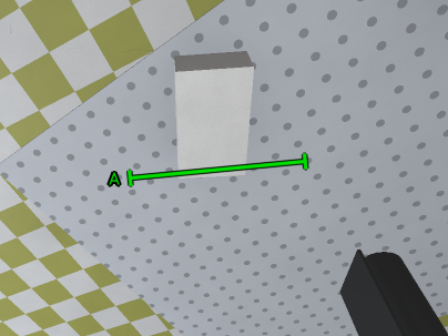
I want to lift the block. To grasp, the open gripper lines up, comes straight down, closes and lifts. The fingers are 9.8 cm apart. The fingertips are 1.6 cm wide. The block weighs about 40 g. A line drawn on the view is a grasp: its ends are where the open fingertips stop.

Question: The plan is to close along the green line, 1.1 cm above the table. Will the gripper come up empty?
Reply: No
